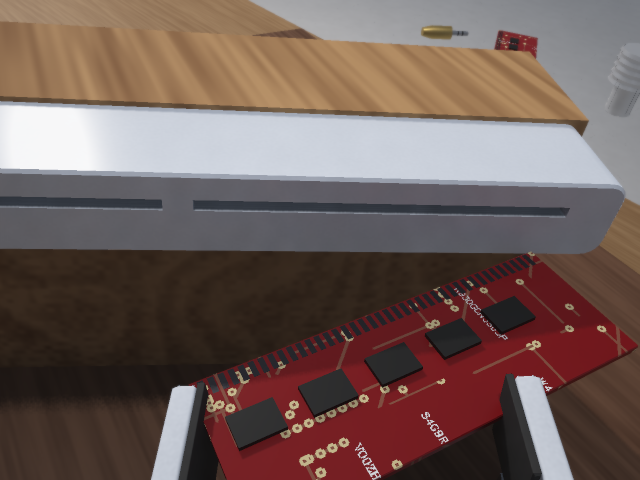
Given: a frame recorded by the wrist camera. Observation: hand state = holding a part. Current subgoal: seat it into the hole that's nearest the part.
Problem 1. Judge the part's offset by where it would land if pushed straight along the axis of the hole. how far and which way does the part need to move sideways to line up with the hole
7.2 mm right
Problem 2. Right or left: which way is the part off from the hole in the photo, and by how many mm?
Left, 7.2 mm
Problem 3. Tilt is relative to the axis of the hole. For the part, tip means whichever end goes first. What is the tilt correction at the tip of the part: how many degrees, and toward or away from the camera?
6.5° away from the camera
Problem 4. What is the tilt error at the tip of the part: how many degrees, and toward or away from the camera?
6.5° toward the camera
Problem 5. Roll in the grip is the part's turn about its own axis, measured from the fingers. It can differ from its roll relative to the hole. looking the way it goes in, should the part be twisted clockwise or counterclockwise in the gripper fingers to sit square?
counterclockwise
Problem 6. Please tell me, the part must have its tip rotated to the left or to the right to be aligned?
To the right.
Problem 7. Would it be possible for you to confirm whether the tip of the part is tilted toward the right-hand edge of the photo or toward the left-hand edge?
It is tilted toward the left-hand edge.
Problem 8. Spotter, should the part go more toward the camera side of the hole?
Yes
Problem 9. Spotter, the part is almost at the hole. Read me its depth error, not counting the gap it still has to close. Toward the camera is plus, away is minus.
-11.5 mm
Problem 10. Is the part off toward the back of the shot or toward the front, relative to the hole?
Toward the back
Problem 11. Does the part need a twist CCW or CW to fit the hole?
It needs a 4.4° twist CW.
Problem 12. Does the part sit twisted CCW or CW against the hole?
It sits twisted 4.4° CCW.
